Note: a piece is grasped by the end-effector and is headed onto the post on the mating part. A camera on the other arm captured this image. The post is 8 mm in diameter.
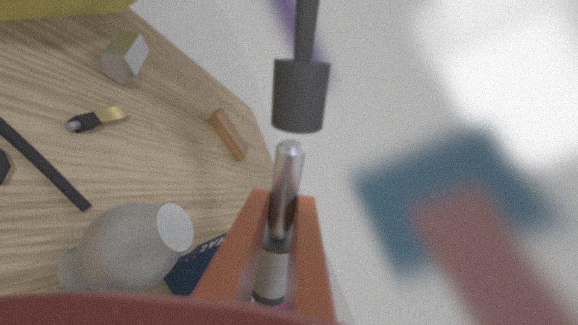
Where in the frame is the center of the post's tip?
(291, 143)
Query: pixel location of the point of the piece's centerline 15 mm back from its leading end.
(302, 61)
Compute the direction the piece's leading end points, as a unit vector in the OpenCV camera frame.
[-0.07, 0.90, 0.42]
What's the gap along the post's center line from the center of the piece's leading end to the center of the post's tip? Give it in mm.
5.4 mm
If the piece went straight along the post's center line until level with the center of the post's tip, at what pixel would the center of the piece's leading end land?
(293, 145)
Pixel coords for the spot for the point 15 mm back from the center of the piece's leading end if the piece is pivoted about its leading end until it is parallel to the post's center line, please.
(306, 62)
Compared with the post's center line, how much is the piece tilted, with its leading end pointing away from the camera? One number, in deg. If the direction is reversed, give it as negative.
-3
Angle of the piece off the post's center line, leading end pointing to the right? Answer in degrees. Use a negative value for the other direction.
4
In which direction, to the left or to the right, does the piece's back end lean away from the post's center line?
Left
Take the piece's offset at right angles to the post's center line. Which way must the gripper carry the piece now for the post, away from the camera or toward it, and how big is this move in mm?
Away from the camera, 1.4 mm.
